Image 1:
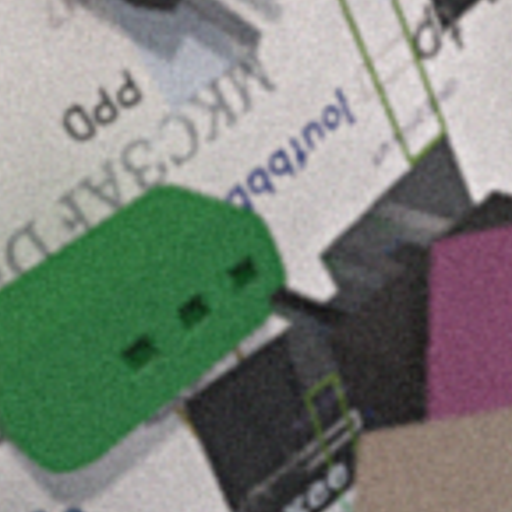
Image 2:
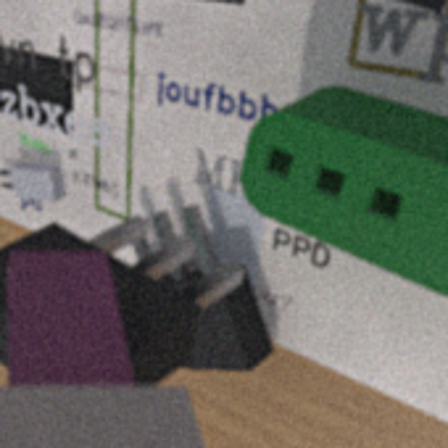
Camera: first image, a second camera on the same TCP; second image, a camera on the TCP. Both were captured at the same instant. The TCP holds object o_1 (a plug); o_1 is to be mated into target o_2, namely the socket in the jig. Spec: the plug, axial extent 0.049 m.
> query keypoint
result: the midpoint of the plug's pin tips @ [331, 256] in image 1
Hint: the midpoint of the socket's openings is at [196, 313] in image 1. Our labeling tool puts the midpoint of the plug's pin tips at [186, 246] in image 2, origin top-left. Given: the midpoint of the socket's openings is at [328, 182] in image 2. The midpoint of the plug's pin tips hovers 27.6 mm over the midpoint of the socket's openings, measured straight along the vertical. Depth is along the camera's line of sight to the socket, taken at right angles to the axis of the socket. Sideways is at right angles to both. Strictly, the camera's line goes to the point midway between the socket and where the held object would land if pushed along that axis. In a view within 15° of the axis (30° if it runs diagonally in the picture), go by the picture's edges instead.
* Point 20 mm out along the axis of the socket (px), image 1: [263, 346]
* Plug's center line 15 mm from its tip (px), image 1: [395, 279]
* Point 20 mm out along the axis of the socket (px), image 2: [276, 214]
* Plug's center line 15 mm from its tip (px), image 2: [140, 274]
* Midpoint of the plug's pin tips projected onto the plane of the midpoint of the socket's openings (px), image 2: [259, 203]
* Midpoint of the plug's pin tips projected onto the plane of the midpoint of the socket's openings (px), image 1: [231, 220]

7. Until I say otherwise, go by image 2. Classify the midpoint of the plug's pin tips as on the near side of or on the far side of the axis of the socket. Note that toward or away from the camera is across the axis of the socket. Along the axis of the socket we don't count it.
Far side

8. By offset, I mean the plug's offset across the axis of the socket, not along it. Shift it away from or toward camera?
Toward
